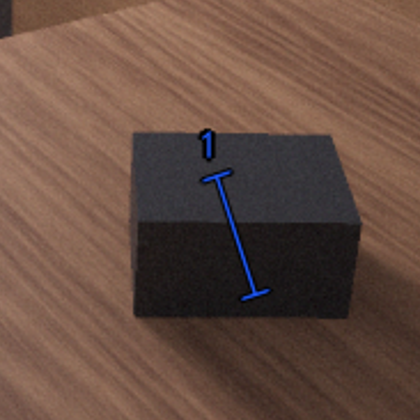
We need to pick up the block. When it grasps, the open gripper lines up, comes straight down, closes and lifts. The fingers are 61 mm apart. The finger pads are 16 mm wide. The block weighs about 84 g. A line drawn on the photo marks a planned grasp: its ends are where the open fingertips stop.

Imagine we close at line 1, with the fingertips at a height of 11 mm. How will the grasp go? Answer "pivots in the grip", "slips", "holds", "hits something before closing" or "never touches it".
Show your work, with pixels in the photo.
Open fingertips: [216, 176] and [255, 294]
Way in: clear.
The fingers overlap it by 21 mm from their tips.
Width at the pads: 48 mm
Once gripped, the pads press on it head-on.
Weight: about 84 g
Center of mass: [236, 222], 0 mm horizontally from the middle of where it's gripped
The pads can hold that.
Answer: holds
